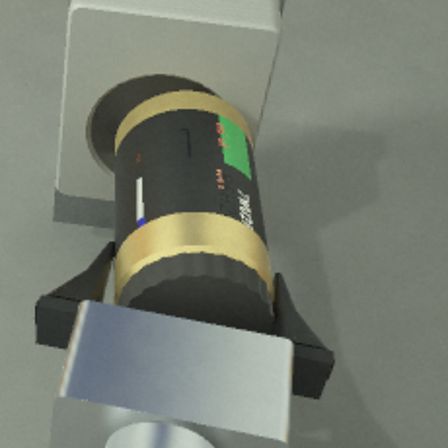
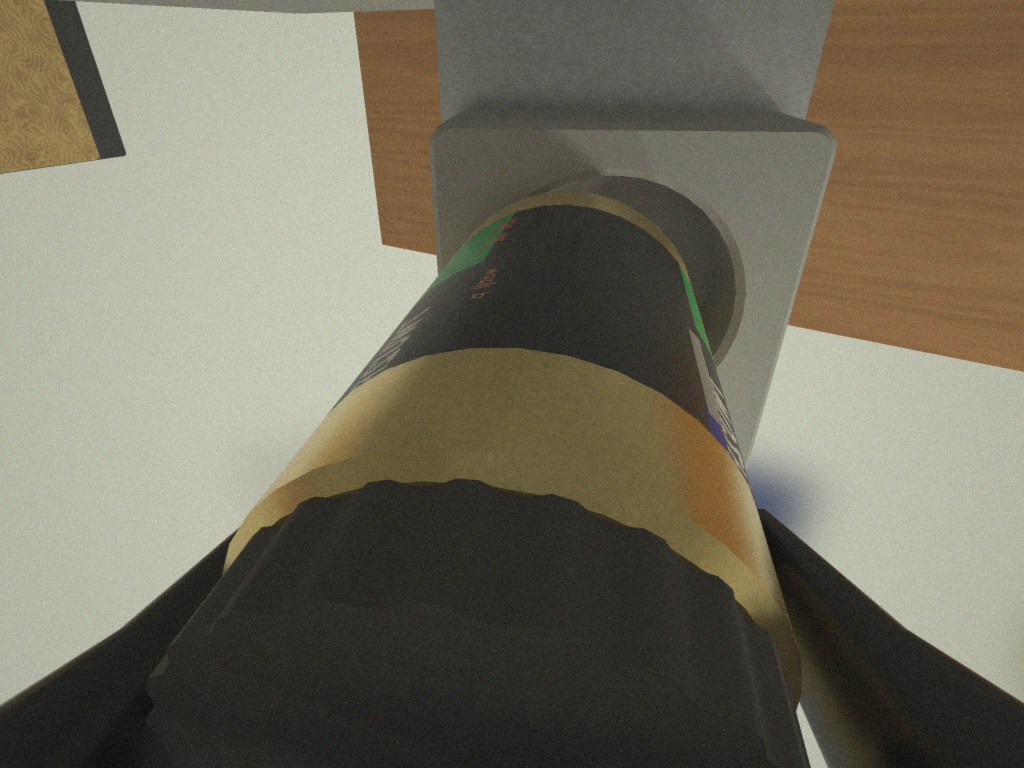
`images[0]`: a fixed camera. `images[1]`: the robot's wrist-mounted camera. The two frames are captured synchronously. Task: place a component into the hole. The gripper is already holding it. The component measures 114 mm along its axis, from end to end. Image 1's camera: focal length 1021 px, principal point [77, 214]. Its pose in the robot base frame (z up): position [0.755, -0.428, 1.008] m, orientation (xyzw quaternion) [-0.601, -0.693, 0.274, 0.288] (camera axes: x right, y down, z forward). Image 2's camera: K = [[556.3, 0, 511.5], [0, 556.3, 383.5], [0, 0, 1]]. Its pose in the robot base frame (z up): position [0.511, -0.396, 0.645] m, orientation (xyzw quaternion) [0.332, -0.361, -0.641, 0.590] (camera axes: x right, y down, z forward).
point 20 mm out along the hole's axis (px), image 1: [159, 164]
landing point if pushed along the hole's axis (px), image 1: [182, 139]
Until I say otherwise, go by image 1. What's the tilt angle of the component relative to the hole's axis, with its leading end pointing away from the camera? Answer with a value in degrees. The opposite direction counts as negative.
-0.4
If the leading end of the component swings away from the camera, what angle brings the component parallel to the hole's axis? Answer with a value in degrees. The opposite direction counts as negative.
0.4
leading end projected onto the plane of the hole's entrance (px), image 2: [566, 310]
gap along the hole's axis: 2.7 mm
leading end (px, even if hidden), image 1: [182, 143]
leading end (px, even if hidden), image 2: [566, 314]
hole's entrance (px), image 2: [603, 311]
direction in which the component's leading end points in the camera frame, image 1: [0.03, -0.68, 0.73]
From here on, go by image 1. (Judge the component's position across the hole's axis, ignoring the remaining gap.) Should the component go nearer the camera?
Yes
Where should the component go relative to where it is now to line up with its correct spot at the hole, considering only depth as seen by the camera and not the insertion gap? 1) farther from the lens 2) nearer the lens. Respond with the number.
2
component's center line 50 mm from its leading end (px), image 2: [543, 422]
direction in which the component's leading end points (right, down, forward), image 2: [0.17, -0.51, 0.84]
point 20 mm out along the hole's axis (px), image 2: [608, 345]
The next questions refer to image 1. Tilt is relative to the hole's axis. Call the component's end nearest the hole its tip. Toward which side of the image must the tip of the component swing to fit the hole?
Right
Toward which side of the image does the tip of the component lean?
Left
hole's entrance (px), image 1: [161, 137]
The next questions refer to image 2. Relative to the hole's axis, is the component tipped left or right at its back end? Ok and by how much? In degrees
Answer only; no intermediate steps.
left, 4.7 deg
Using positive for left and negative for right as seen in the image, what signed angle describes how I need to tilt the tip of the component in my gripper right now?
4.7°
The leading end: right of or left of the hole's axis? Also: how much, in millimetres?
left, 9.9 mm
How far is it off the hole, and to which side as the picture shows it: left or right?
9.9 mm to the left
